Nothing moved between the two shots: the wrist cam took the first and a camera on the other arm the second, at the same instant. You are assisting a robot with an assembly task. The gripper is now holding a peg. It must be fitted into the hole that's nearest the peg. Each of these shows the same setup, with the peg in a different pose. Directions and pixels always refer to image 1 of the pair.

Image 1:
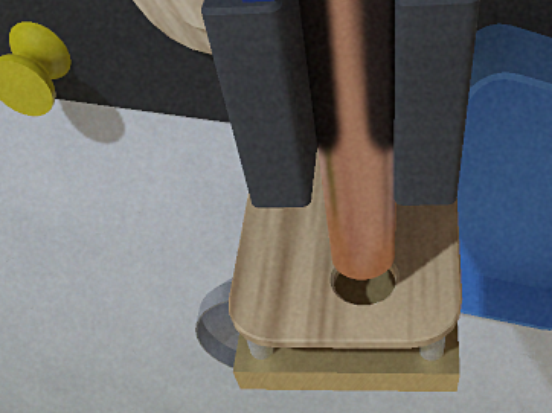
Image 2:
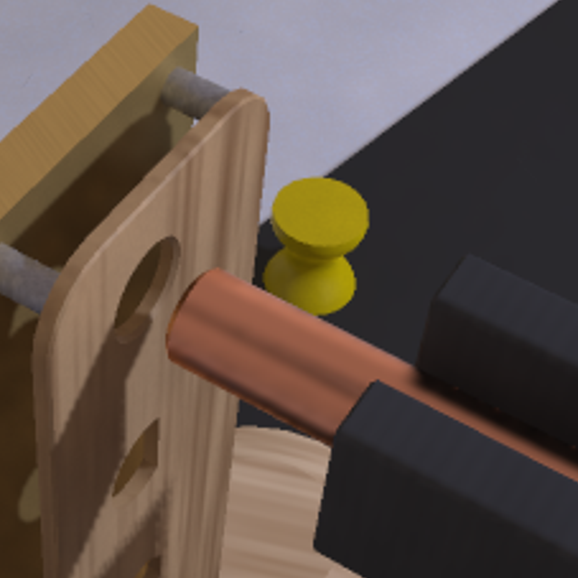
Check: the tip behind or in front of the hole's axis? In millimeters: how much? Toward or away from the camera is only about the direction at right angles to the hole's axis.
0 mm
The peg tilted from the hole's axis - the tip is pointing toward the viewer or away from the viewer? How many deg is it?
0.0°
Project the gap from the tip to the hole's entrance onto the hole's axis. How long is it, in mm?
6 mm

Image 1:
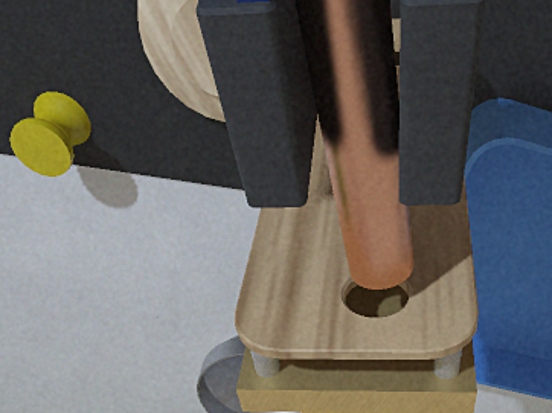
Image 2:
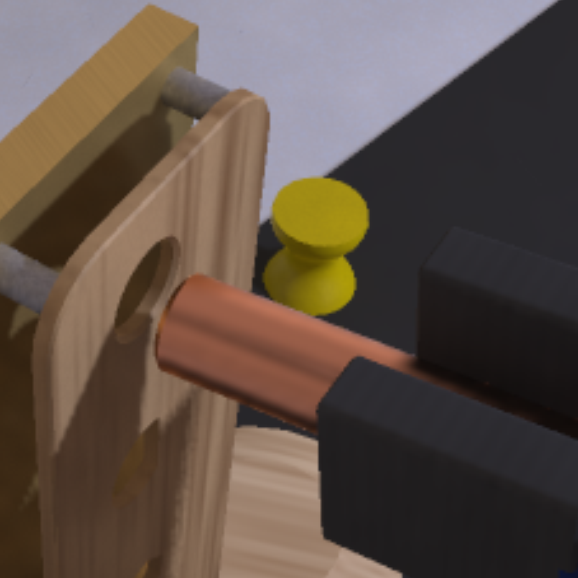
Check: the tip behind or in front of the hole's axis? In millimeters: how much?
behind, 1 mm
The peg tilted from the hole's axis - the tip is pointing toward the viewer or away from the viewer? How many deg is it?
away, 1.7°
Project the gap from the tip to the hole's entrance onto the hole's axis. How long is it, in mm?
5 mm

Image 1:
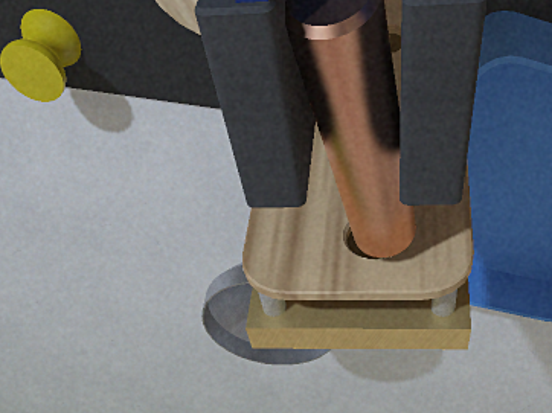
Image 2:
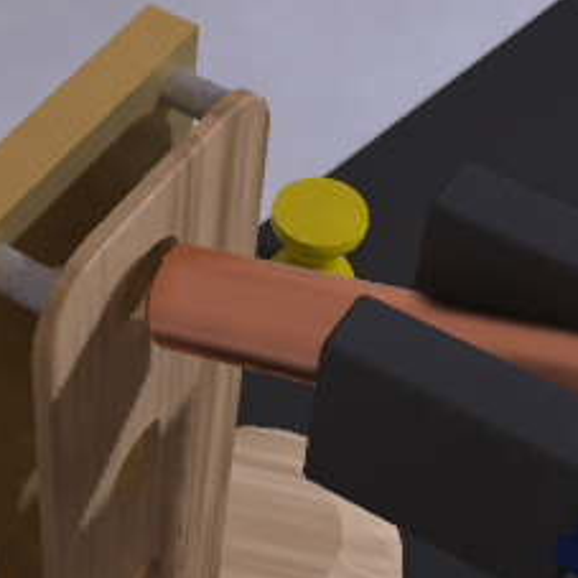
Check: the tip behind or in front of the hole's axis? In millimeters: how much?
in front, 4 mm
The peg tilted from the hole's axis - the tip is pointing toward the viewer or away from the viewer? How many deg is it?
away, 13.4°
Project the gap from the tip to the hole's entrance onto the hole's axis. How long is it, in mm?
4 mm
